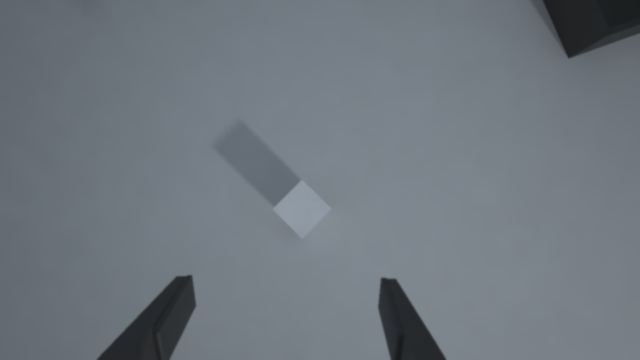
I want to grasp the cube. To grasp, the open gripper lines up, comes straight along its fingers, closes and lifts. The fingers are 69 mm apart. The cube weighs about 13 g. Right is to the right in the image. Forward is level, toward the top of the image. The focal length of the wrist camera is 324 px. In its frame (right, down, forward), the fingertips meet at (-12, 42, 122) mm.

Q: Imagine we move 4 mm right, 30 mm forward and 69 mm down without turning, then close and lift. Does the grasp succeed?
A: Yes

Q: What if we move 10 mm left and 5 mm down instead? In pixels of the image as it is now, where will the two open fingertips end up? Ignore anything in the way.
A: (174, 287) and (351, 289)

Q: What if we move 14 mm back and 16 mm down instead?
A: (207, 316) and (372, 317)
